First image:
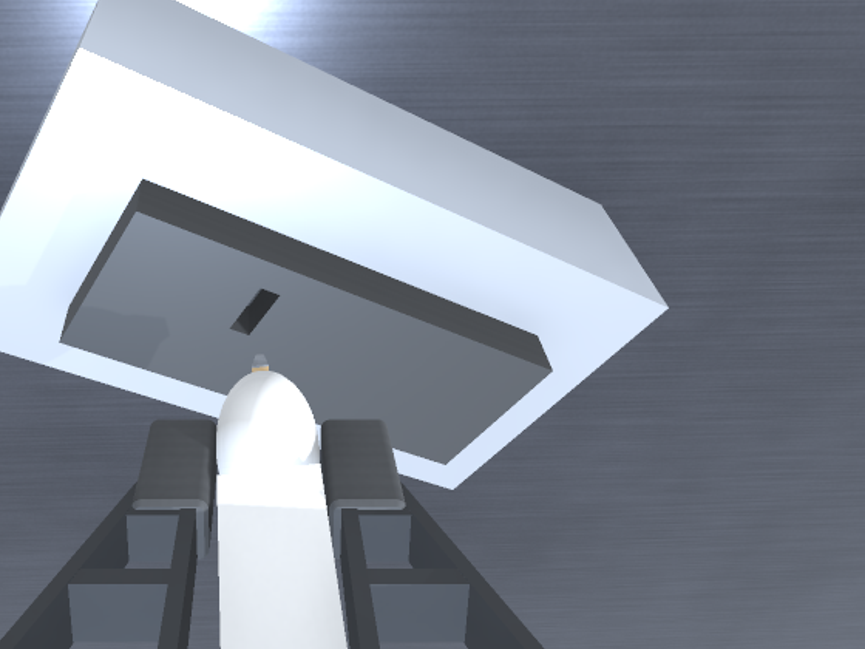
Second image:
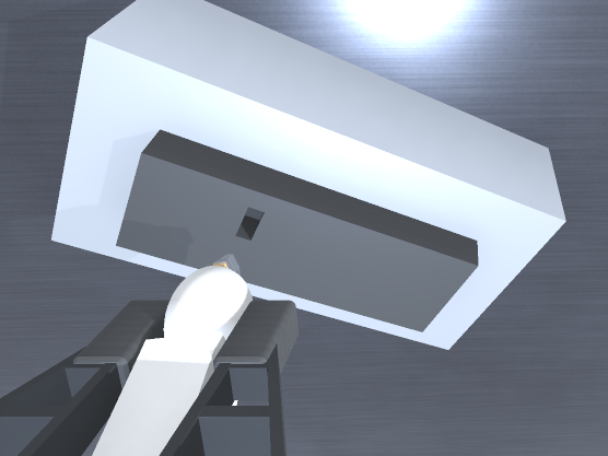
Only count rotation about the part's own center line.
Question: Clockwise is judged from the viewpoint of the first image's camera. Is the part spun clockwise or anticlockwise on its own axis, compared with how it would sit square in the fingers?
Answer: anticlockwise
